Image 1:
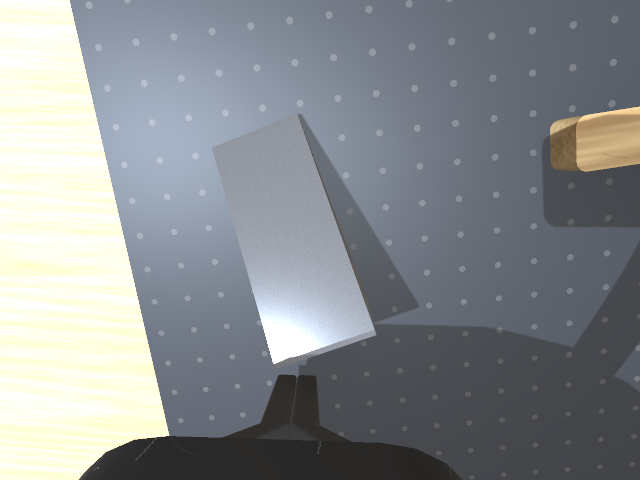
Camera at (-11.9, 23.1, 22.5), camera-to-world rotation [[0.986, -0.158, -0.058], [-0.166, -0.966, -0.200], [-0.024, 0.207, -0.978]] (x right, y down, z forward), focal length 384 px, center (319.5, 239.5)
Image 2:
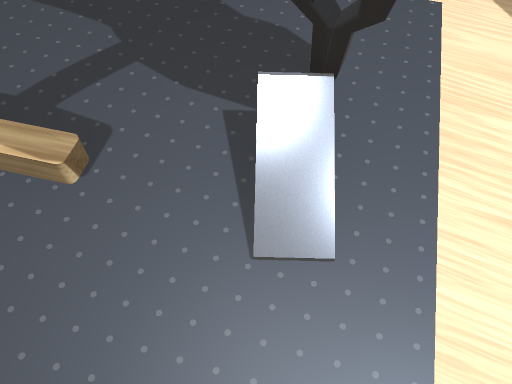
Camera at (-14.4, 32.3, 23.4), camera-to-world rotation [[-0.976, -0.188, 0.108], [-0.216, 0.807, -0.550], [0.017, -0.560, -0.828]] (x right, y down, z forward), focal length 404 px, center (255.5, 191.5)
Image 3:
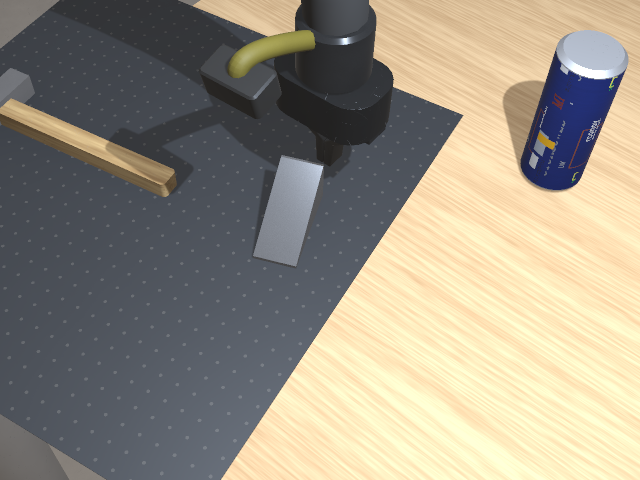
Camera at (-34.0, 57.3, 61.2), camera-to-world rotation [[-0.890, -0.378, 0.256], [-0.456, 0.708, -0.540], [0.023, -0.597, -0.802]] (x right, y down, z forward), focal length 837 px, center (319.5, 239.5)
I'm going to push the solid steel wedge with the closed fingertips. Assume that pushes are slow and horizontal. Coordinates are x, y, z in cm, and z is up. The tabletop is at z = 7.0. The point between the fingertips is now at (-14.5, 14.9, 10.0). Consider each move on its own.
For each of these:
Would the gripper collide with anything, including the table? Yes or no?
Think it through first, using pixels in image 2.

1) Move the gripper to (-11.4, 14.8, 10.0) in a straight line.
Path of the gripper's tip: (327, 64) to (269, 54)
Height above the table: 3.0 cm to 3.0 cm
Nothing is in the way.
Answer: No

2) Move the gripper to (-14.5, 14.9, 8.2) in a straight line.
Path of the gripper's tip: (327, 64) to (322, 92)
Height above the table: 3.0 cm to 1.2 cm
Nothing is in the way.
Answer: No

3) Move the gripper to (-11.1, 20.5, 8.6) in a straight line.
Path of the gripper's tip: (327, 64) to (238, 153)
Height above the table: 3.0 cm to 1.6 cm
After 1.0 cm, a finger hits the solid steel wedge at (325, 74).
Answer: Yes

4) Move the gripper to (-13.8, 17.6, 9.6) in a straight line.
Path of the gripper's tip: (327, 64) to (305, 105)
Height above the table: 3.0 cm to 2.6 cm
After 0.9 cm, a finger hits the solid steel wedge at (332, 74).
Answer: Yes

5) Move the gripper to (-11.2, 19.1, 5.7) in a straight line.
Path of the gripper's tip: (327, 64) to (246, 168)
Height above the table: 3.0 cm to -1.3 cm
After 1.3 cm, a finger hits the solid steel wedge at (324, 73).
Answer: Yes
